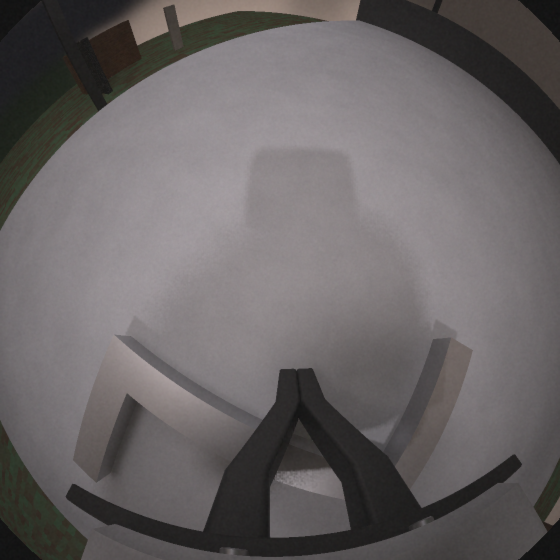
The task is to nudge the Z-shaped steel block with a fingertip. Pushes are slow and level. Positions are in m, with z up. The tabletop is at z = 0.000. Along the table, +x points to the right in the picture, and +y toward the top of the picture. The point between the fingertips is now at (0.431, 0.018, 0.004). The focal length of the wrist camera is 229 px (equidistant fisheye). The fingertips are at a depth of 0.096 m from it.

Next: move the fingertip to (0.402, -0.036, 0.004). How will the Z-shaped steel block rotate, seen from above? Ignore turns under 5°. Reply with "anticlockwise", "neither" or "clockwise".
neither

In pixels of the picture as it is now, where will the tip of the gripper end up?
(234, 478)

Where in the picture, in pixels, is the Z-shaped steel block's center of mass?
(259, 445)
